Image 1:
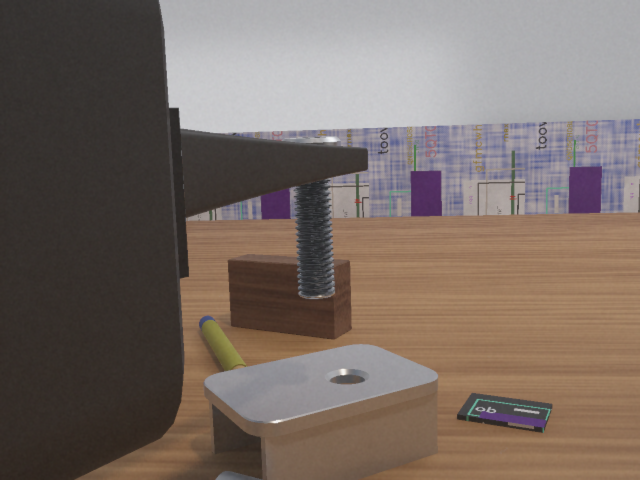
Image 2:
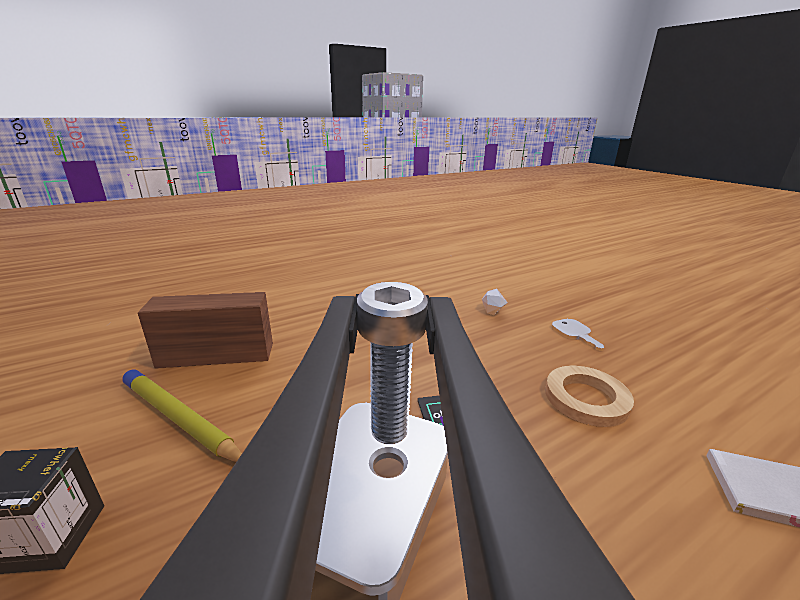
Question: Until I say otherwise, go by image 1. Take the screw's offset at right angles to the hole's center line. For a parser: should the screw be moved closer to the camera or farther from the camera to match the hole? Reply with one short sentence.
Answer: It should be moved farther from the camera.

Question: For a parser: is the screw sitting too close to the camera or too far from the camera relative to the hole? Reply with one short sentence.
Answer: It is too close to the camera.

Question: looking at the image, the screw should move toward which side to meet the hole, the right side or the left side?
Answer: the right side

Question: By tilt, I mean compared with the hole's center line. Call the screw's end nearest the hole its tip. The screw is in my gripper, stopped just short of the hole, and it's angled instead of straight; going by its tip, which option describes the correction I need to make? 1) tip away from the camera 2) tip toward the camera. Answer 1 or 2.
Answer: 2
